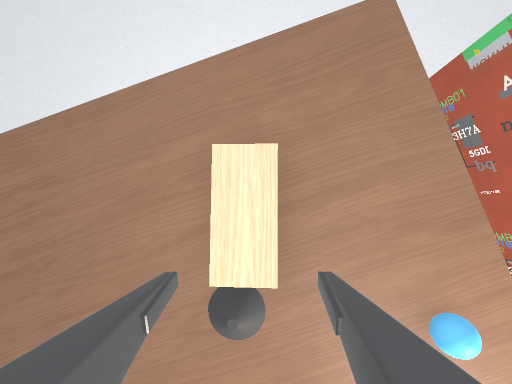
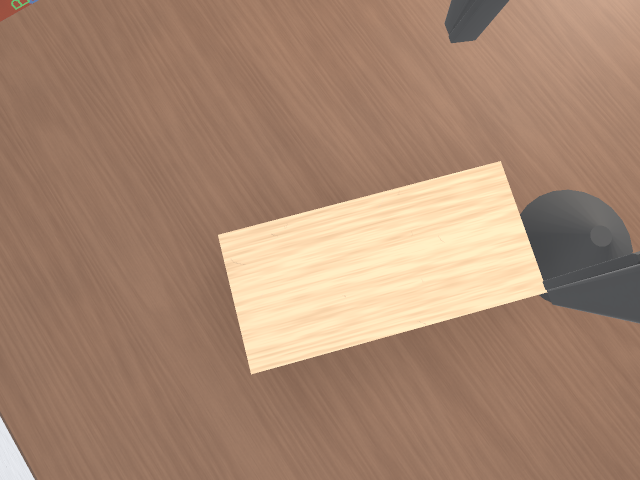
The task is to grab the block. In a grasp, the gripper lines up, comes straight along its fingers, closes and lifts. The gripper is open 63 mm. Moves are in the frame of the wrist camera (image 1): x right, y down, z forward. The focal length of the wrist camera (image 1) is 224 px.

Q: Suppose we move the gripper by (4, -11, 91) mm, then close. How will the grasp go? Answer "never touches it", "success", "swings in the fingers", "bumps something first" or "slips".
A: bumps something first

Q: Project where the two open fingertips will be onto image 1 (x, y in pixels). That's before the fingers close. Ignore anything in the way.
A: (219, 225) and (293, 224)

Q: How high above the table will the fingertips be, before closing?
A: 22 mm

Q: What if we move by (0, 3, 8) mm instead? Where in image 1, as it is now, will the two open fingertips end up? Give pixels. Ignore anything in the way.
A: (183, 277) and (313, 277)

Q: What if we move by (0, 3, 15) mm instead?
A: (187, 274) and (309, 274)

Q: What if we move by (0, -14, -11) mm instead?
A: (168, 256) and (325, 255)

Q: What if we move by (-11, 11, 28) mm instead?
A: (176, 279) and (285, 279)

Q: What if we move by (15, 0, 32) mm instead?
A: (221, 258) and (328, 257)

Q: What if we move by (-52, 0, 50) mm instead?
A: (126, 250) and (218, 249)

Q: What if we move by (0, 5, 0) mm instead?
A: (178, 290) and (317, 290)

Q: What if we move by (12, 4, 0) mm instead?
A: (204, 286) and (345, 286)
